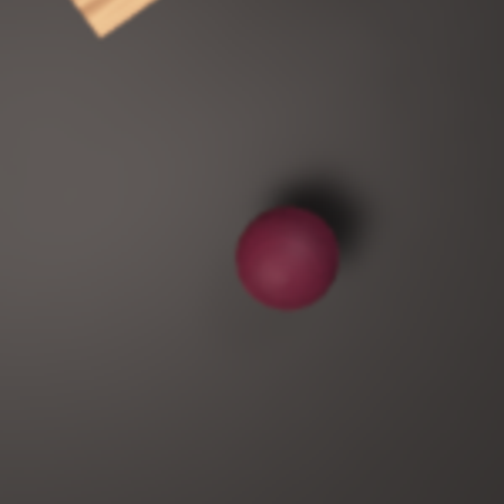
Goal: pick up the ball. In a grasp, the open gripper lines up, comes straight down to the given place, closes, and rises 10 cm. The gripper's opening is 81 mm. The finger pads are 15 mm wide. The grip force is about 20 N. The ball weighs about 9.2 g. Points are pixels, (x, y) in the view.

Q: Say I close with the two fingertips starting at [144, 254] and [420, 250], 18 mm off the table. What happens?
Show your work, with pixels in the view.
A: Way in: clear.
The fingers overlap it by 13 mm from their tips.
Width at the pads: 29 mm
Once gripped, the pads press on it about 10° from head-on.
Weight: about 9.2 g
Center of mass: [287, 258], 3 mm horizontally from the middle of where it's gripped
The pads can hold that.
Answer: It's held firmly, and lifts cleanly.
